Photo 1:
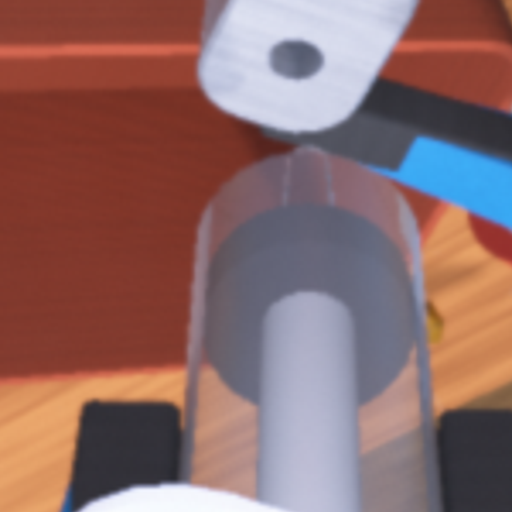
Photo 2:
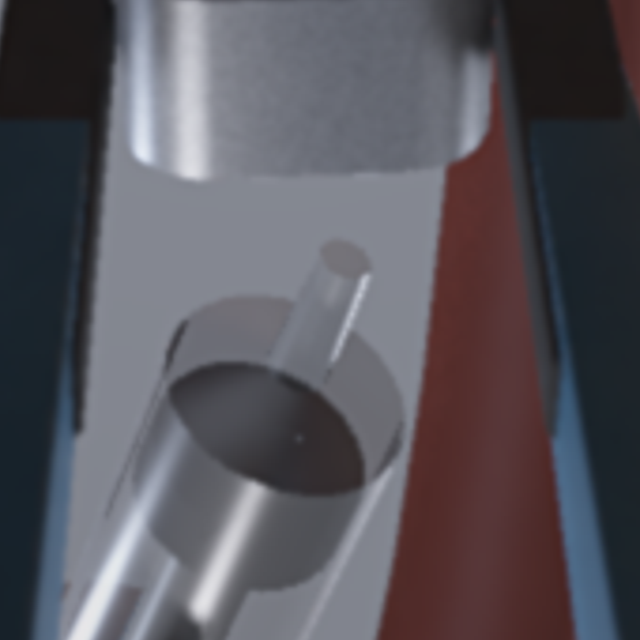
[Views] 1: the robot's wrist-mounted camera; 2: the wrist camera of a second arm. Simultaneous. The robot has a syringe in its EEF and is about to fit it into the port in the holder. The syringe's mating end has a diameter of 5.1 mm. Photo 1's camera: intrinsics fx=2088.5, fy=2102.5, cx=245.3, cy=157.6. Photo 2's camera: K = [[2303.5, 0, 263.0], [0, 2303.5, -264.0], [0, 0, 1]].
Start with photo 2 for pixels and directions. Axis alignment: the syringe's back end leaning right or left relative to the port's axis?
left
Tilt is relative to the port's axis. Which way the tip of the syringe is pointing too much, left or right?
It points too much to the right.
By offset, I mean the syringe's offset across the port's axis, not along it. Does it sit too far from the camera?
No.
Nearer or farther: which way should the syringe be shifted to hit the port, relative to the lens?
Farther
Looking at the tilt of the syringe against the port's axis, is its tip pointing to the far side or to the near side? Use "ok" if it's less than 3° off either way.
ok
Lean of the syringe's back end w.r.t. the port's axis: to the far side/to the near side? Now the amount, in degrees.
far side, 1.9°
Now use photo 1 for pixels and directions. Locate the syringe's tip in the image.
[308, 164]
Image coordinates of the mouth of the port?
[295, 59]
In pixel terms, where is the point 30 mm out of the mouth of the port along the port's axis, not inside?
[276, 292]
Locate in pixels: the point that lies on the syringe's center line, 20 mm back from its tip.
[308, 278]
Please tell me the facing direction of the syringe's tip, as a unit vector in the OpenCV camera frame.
[0.02, -0.50, 0.87]
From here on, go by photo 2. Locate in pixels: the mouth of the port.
[341, 105]
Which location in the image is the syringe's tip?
[346, 259]
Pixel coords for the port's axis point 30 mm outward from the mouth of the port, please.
[336, 400]
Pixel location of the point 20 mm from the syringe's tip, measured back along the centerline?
[268, 431]
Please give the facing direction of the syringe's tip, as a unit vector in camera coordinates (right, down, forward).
[0.30, -0.81, -0.51]
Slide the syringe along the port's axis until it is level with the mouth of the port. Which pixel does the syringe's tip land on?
[348, 124]
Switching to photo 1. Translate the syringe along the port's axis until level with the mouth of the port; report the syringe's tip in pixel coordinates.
[314, 68]
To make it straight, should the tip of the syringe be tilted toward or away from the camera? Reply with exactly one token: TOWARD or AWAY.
TOWARD
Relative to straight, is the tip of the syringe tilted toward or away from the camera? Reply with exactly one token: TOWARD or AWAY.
AWAY
